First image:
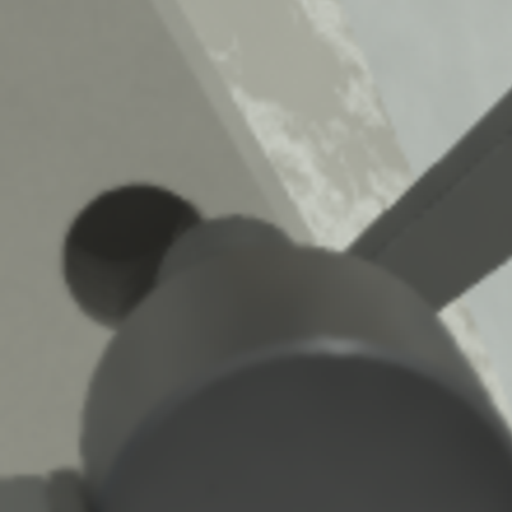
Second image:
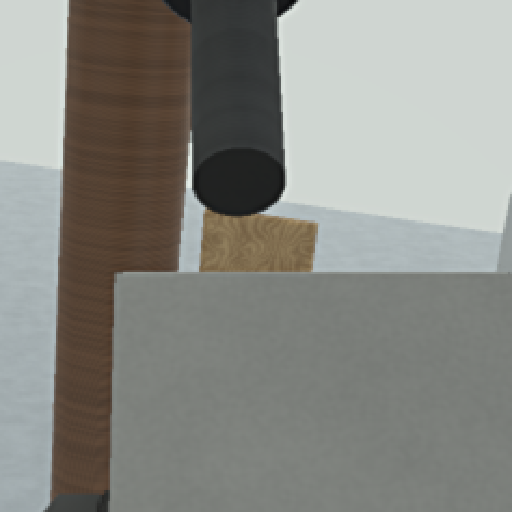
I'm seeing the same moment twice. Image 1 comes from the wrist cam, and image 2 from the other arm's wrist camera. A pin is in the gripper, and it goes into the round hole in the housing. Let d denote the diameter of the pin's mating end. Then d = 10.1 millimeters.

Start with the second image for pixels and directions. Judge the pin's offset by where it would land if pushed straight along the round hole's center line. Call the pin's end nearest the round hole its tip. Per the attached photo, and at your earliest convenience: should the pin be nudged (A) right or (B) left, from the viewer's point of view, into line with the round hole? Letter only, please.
A

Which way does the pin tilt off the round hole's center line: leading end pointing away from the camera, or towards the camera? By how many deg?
towards, 1°

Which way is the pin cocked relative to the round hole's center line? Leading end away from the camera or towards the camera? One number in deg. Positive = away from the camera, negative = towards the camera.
-1

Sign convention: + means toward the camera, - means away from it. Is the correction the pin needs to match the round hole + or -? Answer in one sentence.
The correction is -.

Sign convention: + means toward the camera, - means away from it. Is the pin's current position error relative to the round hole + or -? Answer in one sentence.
The error is +.
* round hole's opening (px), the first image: [138, 260]
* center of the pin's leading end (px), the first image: [233, 293]
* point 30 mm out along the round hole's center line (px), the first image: [164, 355]
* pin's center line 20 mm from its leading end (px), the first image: [256, 364]
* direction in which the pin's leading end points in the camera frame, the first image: [0.02, -0.29, 0.96]
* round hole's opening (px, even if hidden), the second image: [259, 333]
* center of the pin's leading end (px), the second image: [239, 183]
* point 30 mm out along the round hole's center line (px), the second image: [250, 126]
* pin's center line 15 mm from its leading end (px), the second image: [236, 87]
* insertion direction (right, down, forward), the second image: [0.00, 0.86, -0.50]
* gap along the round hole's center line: 16.4 mm
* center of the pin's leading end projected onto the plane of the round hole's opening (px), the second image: [243, 302]
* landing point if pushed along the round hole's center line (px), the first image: [214, 246]

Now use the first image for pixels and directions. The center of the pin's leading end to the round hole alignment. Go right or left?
left

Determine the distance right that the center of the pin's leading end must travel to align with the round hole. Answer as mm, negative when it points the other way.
-5.2
